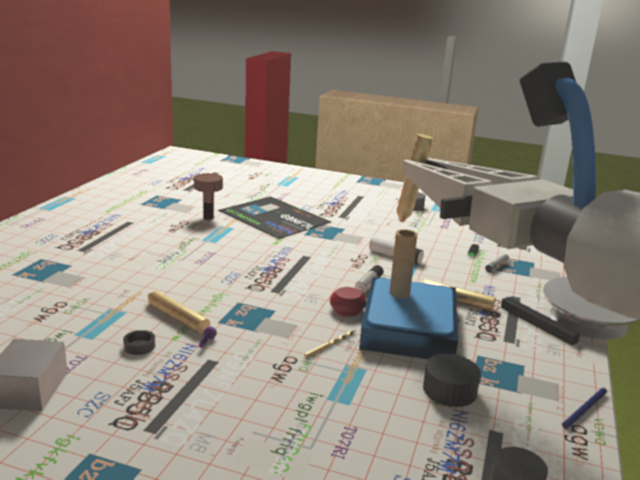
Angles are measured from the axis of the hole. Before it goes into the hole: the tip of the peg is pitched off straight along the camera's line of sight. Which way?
Toward the lens
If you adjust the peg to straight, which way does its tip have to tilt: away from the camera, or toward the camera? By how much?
Away from the camera, 6 degrees
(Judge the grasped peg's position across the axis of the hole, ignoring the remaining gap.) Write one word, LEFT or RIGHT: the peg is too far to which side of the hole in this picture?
LEFT
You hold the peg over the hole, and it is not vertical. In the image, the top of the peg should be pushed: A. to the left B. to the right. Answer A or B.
A
